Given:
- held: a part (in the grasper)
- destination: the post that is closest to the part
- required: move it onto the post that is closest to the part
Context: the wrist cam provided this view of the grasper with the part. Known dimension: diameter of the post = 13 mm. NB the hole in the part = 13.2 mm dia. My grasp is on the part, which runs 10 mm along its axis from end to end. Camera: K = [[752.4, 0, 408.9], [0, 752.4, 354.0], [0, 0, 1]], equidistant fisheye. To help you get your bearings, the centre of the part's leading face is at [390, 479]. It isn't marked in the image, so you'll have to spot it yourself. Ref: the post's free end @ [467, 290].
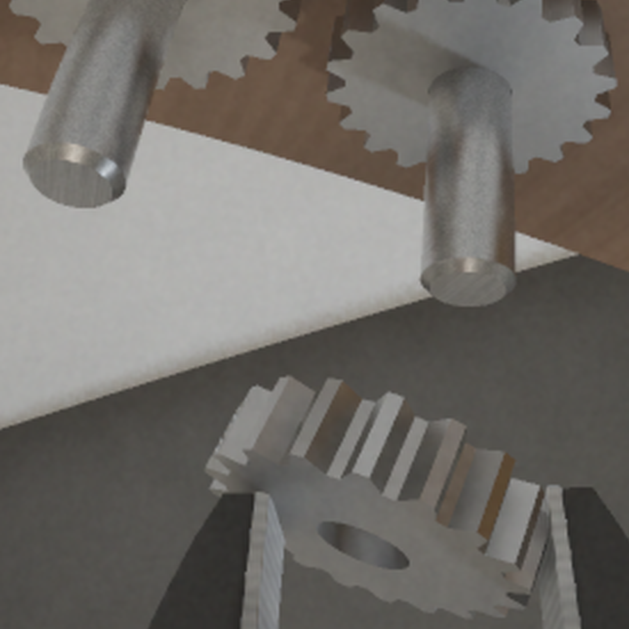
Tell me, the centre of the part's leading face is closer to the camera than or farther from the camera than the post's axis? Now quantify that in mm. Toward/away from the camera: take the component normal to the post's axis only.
10.9 mm farther
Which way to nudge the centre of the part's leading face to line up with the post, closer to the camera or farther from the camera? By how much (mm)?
10.9 mm closer
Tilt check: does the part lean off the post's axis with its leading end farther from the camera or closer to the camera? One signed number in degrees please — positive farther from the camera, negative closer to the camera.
+13
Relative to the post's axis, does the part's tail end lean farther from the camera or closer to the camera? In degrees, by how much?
13 deg closer
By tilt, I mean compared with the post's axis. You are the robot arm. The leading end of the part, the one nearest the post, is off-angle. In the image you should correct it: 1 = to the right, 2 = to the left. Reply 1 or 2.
2
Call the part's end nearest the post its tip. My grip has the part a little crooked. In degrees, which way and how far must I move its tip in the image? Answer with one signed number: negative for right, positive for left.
17°
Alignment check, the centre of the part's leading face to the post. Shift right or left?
Right
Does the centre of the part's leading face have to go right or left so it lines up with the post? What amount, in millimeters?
9.3 mm right
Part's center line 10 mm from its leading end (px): [363, 544]
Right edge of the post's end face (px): [505, 291]
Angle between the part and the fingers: 22 deg
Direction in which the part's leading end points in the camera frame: [0.35, -0.77, 0.53]
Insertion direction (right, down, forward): [0.05, -0.93, 0.37]
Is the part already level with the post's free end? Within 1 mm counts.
No
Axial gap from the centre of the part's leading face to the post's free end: 23.8 mm
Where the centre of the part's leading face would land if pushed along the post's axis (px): [400, 320]
